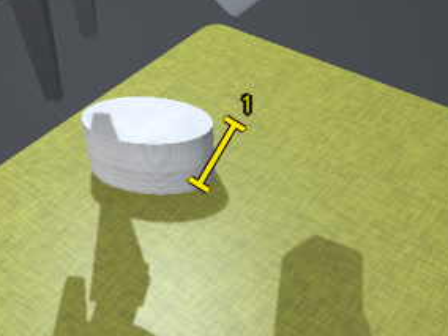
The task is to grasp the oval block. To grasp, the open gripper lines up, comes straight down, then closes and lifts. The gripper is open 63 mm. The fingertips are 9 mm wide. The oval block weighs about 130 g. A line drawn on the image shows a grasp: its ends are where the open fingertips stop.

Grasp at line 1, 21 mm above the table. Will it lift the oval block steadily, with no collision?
No.
